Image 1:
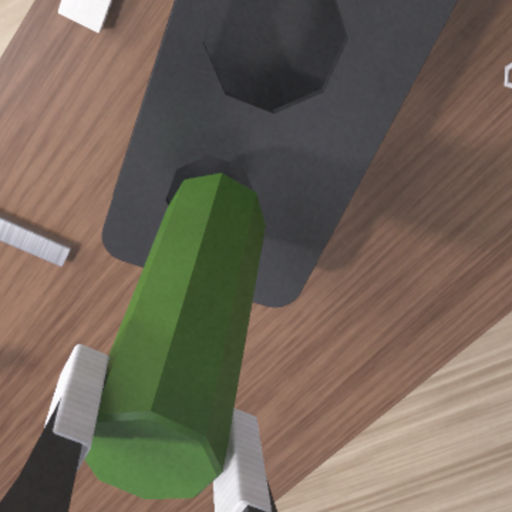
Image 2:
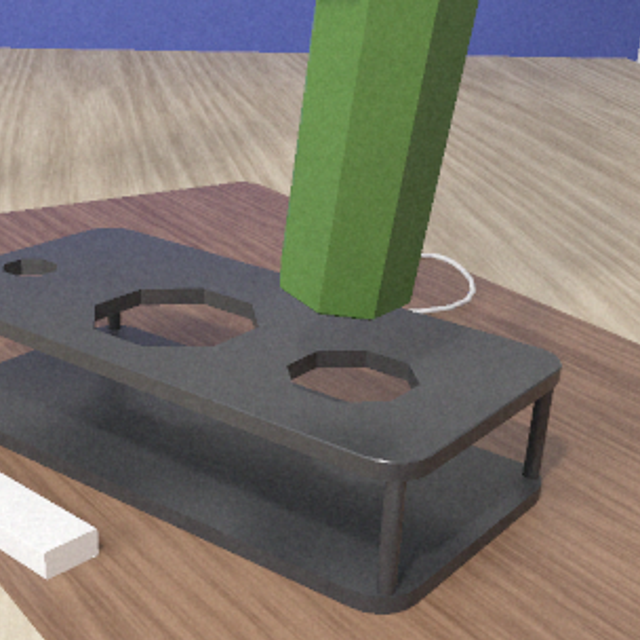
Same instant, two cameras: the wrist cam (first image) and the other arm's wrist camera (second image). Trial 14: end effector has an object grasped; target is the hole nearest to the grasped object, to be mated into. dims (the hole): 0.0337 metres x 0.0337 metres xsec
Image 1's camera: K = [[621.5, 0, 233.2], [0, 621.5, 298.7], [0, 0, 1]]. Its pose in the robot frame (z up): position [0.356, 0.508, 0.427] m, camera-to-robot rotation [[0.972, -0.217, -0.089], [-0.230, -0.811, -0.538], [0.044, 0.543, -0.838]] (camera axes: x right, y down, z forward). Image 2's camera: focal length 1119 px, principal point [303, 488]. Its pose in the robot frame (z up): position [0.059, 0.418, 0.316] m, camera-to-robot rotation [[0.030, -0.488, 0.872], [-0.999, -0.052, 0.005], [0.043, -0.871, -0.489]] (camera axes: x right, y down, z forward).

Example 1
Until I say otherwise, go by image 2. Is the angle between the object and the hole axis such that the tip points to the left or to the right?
left
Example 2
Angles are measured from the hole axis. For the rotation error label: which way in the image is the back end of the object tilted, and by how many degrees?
Right, 6°
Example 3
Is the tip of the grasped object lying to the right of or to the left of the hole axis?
left
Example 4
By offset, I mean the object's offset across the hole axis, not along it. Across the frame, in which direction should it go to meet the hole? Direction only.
right
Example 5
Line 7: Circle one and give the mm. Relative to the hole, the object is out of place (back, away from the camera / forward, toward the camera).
Back, away from the camera, 2.8 mm
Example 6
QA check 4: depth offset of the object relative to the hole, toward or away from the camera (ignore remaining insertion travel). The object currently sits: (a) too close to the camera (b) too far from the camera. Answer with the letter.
b
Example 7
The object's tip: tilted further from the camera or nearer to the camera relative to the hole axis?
further
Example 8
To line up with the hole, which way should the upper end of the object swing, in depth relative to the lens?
Away from the lens
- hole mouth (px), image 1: [211, 198]
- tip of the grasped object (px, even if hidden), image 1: [217, 214]
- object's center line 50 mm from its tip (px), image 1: [191, 305]
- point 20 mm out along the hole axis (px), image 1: [211, 220]
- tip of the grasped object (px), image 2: [344, 284]
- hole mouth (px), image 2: [352, 374]
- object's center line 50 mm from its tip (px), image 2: [378, 95]
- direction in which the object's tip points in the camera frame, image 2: [-0.13, 0.74, 0.66]
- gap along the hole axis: 23.9 mm
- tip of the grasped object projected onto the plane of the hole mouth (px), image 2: [338, 369]
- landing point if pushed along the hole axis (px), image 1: [215, 188]
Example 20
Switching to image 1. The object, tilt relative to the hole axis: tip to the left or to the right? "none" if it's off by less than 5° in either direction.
right
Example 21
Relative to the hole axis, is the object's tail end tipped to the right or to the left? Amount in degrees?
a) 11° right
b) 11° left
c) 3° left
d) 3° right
b
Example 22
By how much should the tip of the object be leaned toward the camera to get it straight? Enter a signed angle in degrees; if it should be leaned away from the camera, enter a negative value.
-8°
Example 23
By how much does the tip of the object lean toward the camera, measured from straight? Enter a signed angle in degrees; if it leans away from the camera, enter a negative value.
8°
